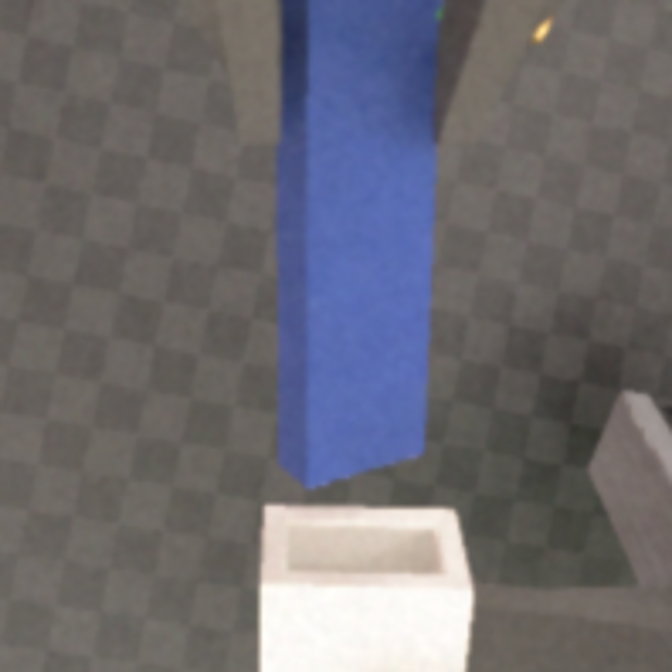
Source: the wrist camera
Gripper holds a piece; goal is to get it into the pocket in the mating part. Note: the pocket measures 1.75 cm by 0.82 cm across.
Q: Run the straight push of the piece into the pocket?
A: Not yet. Swing the piece's back end 7° closer to the camera, pivoting on its tip. Twist it 31° clockwise, as seen from its back end. Shift the piece 1.6 mm right and 4.3 mm farther from the camera. Then push it straight in.

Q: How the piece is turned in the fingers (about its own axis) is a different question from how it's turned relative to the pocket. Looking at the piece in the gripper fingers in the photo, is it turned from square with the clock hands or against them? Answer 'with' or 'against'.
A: against

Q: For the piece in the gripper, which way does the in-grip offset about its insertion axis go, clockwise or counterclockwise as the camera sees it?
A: counterclockwise

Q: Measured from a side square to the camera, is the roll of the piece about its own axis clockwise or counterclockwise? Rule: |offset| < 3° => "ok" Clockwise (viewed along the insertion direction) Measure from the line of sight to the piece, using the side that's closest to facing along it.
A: counterclockwise

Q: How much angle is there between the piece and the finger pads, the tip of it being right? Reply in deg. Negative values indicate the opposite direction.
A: +1
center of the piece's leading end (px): (351, 462)
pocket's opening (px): (362, 545)
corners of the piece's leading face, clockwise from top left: (285, 469), (391, 438), (416, 455), (307, 488)
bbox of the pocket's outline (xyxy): [286, 521, 443, 572]
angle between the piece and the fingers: 52°
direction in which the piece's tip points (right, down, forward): [0.01, 0.96, 0.29]
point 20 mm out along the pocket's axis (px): (369, 398)
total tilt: 7°
